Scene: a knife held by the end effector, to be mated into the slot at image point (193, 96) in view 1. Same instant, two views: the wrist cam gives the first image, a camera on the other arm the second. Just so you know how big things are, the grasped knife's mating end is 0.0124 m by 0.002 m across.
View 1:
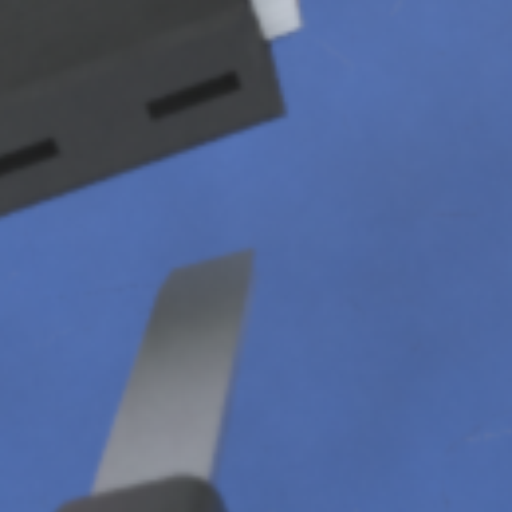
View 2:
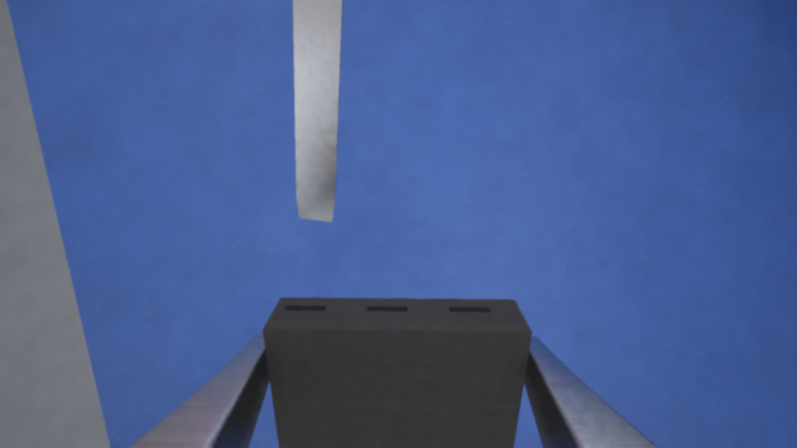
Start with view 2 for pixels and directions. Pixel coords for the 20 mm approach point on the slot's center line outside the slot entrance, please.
(300, 252)

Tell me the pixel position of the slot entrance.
(305, 308)

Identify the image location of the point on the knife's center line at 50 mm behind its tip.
(317, 58)

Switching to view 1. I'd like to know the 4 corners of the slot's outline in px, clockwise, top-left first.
(144, 103), (235, 70), (242, 88), (152, 121)

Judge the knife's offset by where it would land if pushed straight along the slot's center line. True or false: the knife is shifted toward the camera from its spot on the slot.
False

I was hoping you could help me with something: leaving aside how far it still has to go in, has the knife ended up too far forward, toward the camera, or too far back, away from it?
back

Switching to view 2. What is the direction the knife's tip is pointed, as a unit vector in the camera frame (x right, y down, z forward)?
[-0.11, 0.87, 0.47]

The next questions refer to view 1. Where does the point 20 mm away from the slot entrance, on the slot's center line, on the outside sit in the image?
(199, 152)

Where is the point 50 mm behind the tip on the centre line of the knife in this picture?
(167, 437)

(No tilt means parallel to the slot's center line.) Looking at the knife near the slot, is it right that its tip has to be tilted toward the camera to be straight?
Yes

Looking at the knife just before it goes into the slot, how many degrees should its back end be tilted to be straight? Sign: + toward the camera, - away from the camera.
-6.2°

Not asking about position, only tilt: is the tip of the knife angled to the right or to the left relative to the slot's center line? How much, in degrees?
right, 7.8°

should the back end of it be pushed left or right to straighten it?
right

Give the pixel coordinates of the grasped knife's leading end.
(213, 261)

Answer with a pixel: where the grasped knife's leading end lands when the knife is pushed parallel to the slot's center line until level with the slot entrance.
(204, 177)

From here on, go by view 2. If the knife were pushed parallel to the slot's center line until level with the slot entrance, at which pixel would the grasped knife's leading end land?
(321, 289)

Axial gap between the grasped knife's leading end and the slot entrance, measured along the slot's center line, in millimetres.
26.7 mm

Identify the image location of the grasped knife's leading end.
(316, 219)

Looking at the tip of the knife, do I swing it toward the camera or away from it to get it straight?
Toward

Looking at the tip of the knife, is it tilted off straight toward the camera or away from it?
Away
